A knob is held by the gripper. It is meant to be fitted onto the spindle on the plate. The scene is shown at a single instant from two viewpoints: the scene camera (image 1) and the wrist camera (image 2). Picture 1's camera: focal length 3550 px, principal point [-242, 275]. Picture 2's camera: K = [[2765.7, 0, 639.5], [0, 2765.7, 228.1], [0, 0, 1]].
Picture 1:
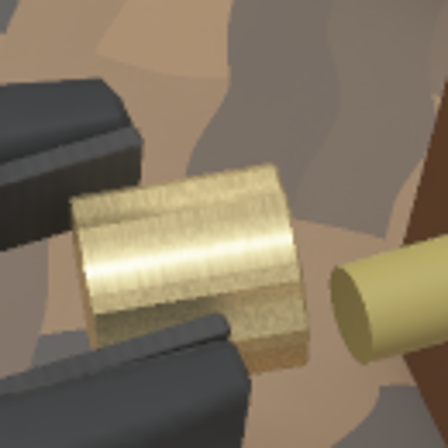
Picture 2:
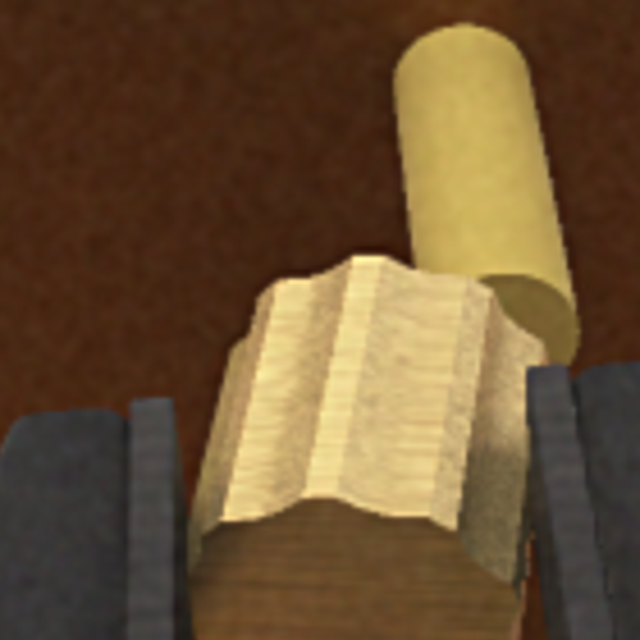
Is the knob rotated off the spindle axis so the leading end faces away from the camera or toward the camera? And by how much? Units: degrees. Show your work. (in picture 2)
Leading end at [393, 373]
10 mm back along its center line: [367, 515]
If it were straight, that would be at [405, 495]
The difference has a component of 17.3 px away from the camera
At about 15.97 px/mm, that's 17.3 / 15.97 = 1.1 mm
Its rear end leans asin(1.1 / 10) = 6° that way, so its leading end points toward the camera
So: 6° toward
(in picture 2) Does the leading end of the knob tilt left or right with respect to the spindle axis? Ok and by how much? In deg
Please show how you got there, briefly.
Leading end at [393, 373]
10 mm back along its center line: [367, 515]
If it were straight, that would be at [405, 495]
The difference has a component of 41.2 px left
At about 20.66 px/mm, that's 41.2 / 20.66 = 2.0 mm
Its rear end leans asin(2.0 / 10) = 12° that way, so its leading end points right
So: 12° right
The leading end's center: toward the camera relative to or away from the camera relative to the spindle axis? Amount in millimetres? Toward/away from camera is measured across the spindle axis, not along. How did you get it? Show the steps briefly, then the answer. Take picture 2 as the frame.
Picture 2: leading end at [393, 373], spindle at [502, 337]
Picture 1: leading end at [290, 263], spindle at [350, 315]
Let g be the gap along the axis, d the offset away from picture 2's camera, and s the offset to the right in picture 2
s ≈ -5.8 mm
In picture 2 it looks 0.9 mm out along the axis: 0.59 g + 0.81 d + 0.03 s = 0.9
In picture 1 it looks 3.4 mm out along the axis: 0.95 g + 0.27 d - 0.16 s = 3.4
Solving: g = 2.8 mm, d = -0.7 mm
So: 0.7 mm toward
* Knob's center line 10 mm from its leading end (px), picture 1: [168, 284]
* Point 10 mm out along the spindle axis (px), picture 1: [234, 348]
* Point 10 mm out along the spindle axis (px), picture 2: [520, 455]
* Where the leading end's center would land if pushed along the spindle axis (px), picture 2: [389, 341]
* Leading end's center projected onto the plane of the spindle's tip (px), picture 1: [322, 254]
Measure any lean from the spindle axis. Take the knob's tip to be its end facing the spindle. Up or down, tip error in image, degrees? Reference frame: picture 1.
Down 6°
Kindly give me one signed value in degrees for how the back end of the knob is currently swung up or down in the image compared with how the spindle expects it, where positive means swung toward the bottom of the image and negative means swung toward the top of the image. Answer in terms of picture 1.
-6°
